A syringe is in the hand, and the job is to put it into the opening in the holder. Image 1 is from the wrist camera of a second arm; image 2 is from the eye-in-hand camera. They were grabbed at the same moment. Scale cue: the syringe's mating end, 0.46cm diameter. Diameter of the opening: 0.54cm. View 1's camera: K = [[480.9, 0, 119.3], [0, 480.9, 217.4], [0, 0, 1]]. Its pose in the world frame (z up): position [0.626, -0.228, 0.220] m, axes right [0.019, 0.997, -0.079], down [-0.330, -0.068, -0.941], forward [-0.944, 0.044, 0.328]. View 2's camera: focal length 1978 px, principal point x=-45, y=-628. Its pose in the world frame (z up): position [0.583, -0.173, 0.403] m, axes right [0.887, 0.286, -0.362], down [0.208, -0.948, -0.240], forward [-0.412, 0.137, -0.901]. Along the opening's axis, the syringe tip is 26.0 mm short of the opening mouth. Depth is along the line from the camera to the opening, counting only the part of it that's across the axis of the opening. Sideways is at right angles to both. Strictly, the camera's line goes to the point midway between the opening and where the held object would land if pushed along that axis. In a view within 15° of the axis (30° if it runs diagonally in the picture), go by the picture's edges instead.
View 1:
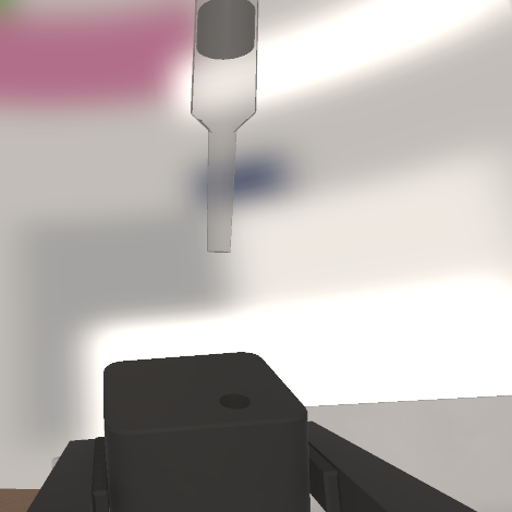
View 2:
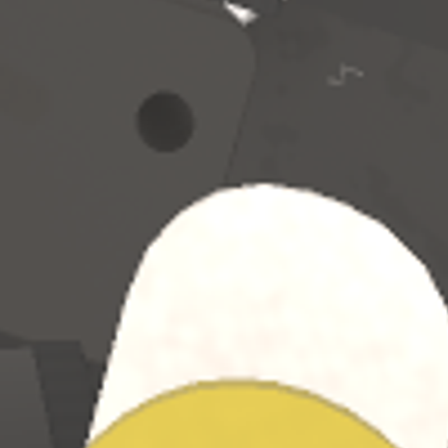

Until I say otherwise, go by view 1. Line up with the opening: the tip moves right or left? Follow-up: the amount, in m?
0.001 m right

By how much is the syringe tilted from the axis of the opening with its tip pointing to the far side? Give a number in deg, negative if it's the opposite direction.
-14

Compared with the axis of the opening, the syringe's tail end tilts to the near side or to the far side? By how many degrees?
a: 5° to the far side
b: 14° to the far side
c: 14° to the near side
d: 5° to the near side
b

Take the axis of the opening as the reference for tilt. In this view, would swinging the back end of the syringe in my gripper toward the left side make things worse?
No

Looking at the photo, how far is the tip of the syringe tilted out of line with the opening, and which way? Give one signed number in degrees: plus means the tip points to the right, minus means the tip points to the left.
-4°

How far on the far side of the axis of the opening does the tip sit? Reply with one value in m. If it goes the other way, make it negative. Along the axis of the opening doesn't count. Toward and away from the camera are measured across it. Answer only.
-0.003
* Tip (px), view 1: x=218, y=251
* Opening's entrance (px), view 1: x=234, y=401
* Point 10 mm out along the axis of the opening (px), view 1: x=232, y=343
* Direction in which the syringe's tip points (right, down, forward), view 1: [-0.06, 0.99, -0.13]
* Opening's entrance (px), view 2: x=165, y=122
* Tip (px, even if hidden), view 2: x=237, y=241
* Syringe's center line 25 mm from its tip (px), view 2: x=238, y=278
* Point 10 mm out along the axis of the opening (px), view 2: x=181, y=150
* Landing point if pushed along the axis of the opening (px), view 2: x=187, y=155
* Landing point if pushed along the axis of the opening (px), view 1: x=225, y=410

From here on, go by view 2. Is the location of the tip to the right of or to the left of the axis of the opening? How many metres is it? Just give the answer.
0.000 m
